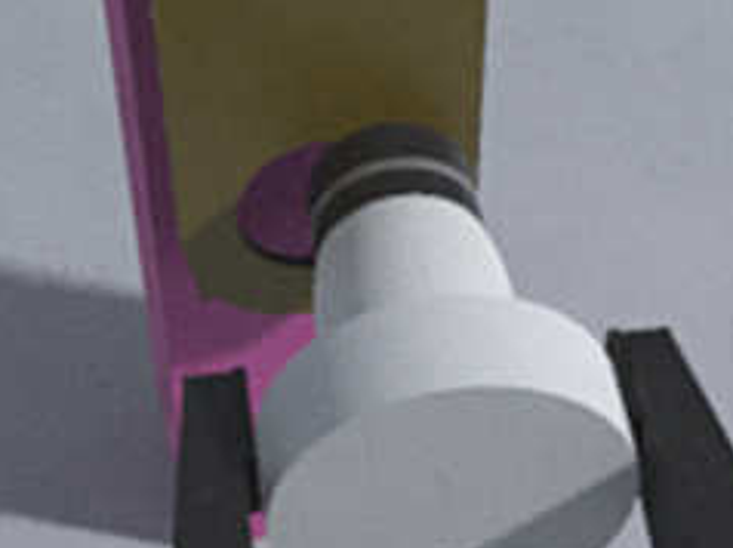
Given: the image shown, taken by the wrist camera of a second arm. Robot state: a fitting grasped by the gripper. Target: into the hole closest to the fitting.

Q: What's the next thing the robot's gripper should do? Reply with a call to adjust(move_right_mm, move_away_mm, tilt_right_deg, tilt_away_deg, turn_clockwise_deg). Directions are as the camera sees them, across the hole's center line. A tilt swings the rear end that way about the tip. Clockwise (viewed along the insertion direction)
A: adjust(-10.4, 3.7, 5, 1, 0)
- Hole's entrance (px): (319, 206)
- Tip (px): (387, 184)
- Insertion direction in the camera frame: [-0.24, -0.79, 0.56]
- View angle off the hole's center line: 44.8 degrees
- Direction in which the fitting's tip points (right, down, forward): [-0.15, -0.81, 0.57]
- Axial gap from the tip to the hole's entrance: 4 mm
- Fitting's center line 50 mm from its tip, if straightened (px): (479, 449)
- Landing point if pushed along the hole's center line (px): (381, 166)
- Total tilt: 5.5 degrees
